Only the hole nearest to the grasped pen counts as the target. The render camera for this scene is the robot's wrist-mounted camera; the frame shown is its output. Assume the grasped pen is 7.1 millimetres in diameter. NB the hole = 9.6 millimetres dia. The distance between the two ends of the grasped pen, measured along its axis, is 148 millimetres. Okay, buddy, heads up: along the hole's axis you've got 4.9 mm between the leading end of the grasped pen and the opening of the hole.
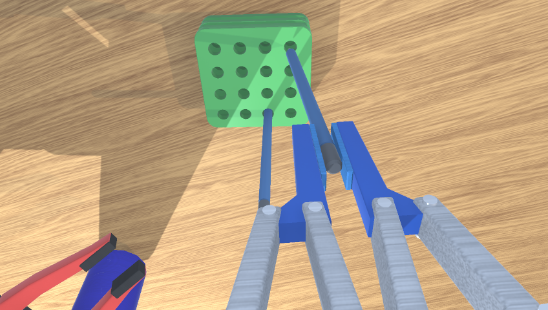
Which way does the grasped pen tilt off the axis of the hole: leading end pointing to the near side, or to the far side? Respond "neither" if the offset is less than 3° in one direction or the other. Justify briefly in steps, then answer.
If it were straight, the grasped pen would be seen about 21° from end-on
It's seen about 20° from end-on
Its back end leans 21 - 20 = 1° to the near side, so its leading end points to the far side
So: neither

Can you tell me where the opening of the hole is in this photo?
(290, 47)

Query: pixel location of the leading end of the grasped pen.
(289, 48)

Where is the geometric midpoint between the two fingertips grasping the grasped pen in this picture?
(322, 131)

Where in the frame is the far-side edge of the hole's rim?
(290, 53)

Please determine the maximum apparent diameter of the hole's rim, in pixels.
13 px

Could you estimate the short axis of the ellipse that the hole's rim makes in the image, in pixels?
12 px

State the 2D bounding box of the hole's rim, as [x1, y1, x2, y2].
[283, 40, 296, 53]

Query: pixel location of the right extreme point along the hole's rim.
(296, 46)

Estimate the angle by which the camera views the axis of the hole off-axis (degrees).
21°

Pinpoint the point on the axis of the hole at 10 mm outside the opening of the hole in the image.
(290, 52)

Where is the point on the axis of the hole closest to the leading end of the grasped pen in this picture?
(290, 49)

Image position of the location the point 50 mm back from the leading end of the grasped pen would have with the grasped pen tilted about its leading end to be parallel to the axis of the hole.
(290, 78)

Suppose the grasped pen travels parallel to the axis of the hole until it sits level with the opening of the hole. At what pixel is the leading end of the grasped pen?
(288, 45)
